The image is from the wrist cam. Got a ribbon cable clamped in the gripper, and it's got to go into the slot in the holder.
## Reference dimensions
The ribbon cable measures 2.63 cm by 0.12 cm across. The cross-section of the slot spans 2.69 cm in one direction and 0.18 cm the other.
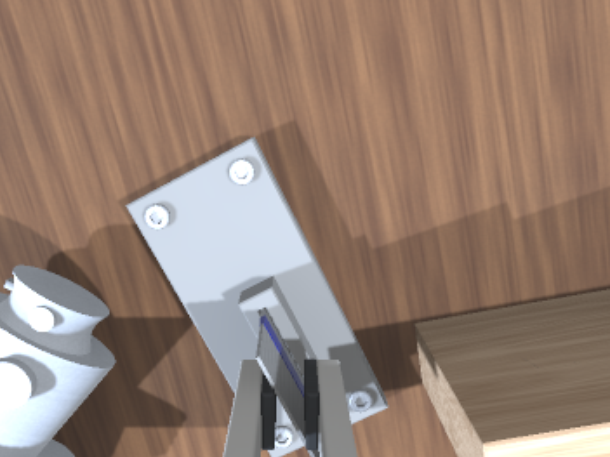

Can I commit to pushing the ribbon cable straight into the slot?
Yes. It's lined up and straight, so slide it straight in.
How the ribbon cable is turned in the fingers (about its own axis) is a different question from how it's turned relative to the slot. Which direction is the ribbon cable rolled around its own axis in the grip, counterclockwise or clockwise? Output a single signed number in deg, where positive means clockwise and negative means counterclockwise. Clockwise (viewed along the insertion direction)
-27
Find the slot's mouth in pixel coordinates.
(289, 359)
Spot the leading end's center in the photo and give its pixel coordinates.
(290, 360)
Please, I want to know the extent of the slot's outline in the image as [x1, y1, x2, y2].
[258, 307, 318, 408]
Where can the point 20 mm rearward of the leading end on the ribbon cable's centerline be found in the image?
(290, 393)
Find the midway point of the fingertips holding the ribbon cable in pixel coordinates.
(290, 384)
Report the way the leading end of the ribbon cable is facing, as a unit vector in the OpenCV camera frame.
[0.00, -0.32, 0.95]
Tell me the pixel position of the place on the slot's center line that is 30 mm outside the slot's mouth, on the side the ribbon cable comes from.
(289, 412)
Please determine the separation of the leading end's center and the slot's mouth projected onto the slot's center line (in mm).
0.9
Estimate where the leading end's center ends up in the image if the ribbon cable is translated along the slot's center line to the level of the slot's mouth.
(290, 358)
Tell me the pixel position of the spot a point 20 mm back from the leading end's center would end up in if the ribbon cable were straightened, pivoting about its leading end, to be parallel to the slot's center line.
(290, 393)
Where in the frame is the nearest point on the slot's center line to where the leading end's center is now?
(289, 360)
